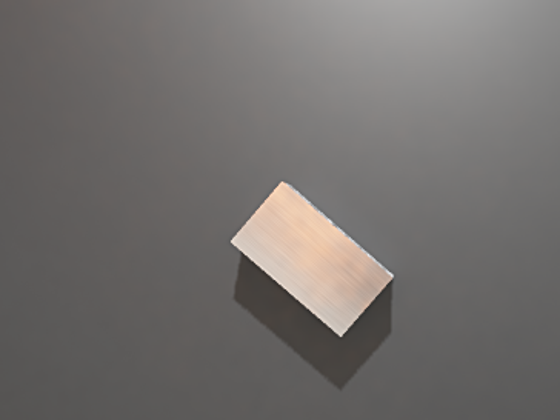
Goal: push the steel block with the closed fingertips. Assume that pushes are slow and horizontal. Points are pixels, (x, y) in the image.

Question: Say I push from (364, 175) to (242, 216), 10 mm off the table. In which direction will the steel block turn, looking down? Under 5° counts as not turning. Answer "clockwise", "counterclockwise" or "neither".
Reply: counterclockwise
